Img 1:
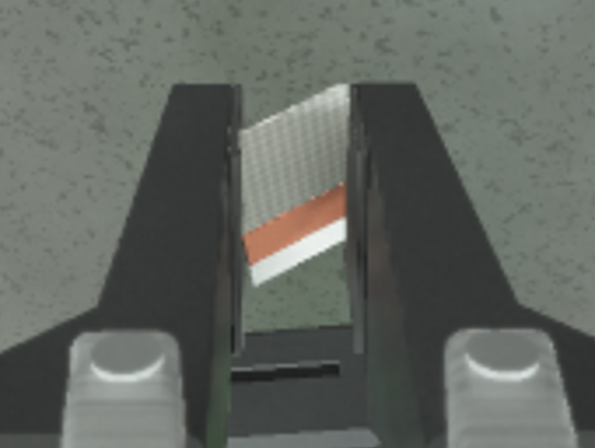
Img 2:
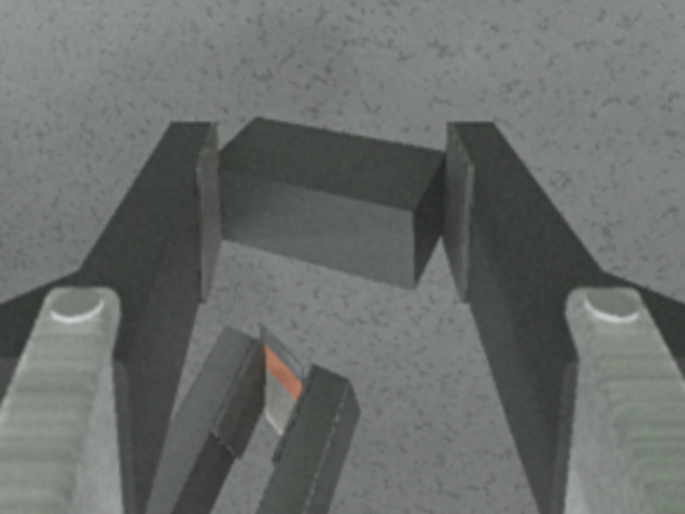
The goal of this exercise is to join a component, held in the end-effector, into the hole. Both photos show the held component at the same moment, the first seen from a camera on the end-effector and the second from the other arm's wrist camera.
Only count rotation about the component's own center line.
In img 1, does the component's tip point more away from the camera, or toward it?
away

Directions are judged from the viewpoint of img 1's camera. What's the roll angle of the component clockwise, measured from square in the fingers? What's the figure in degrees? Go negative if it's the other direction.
-27

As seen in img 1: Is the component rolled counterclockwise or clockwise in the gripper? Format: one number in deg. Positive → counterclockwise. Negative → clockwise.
27

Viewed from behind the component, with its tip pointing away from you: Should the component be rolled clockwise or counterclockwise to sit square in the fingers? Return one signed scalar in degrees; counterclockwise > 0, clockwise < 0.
-27
